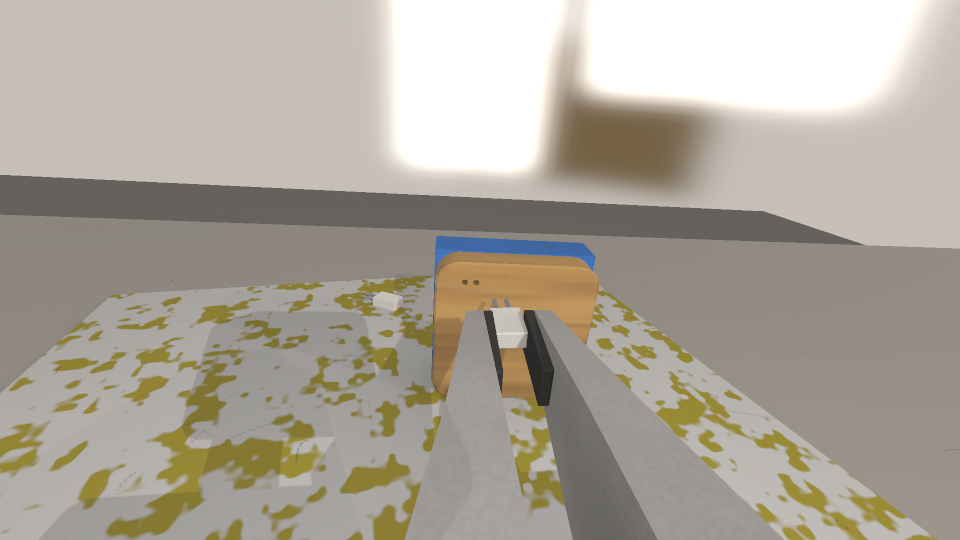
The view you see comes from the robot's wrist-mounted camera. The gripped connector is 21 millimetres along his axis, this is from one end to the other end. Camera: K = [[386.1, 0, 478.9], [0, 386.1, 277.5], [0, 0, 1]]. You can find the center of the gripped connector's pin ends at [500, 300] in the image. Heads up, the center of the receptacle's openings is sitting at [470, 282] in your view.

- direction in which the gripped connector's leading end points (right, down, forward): [-0.07, -0.42, 0.91]
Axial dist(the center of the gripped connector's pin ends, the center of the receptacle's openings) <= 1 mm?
no
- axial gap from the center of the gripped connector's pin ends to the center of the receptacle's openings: 8.3 mm
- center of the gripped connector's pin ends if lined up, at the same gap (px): [471, 295]
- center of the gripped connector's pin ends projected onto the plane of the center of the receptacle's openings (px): [497, 288]
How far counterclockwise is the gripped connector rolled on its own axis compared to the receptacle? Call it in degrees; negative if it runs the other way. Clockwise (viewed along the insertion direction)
+3
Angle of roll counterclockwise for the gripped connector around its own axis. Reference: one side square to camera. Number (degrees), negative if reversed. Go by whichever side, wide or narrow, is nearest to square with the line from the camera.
-16
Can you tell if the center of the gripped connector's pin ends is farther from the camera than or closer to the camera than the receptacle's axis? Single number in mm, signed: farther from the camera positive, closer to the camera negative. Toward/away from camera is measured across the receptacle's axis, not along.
+3.6
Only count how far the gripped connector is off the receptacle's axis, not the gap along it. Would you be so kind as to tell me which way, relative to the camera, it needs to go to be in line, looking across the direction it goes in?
Toward the camera
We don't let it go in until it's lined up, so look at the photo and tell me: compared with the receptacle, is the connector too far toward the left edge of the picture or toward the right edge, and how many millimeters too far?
Toward the right edge, 7.9 mm
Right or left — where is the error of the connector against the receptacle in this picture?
Right
